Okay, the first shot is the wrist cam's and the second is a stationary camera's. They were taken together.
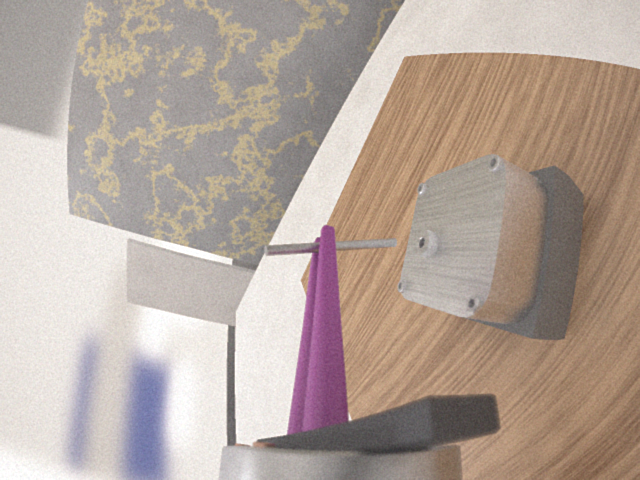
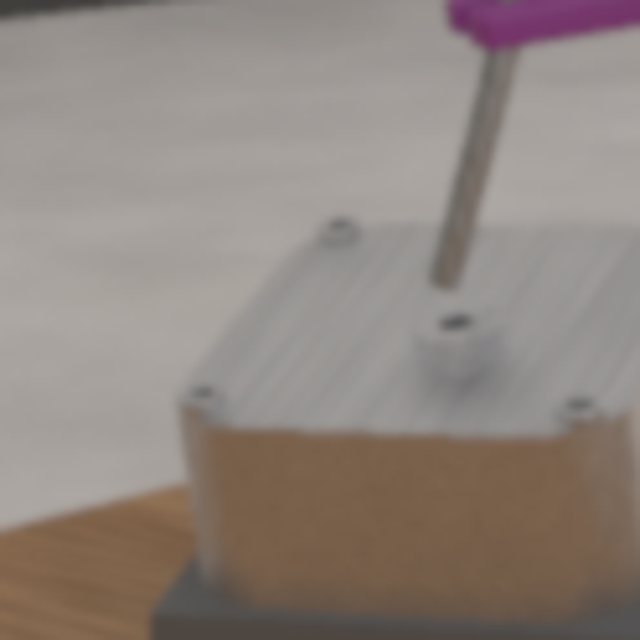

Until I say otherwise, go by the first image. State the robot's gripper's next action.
Tilt the held pin's rear end 15° up in the image and 16° away from the camera, pivoting on its tip. Shift the held pin 3 mm up in the image and 8 mm towards the camera. Then push it straight in.
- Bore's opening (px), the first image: (421, 242)
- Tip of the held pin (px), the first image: (394, 242)
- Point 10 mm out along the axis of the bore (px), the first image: (401, 236)
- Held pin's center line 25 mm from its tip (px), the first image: (346, 245)
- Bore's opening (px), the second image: (457, 322)
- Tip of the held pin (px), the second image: (443, 286)
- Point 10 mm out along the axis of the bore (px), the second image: (448, 249)
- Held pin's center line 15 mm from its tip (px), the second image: (473, 171)
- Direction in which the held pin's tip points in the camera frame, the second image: [-0.22, 0.94, 0.26]
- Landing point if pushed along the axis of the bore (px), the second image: (451, 351)
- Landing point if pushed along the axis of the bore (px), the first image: (411, 247)
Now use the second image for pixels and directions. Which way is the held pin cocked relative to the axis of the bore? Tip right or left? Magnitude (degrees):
21° left
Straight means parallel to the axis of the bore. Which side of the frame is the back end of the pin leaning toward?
Right
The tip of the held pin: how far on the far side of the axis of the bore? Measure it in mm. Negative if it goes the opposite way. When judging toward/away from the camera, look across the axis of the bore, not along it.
-9
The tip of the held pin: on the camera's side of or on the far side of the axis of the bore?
Camera's side
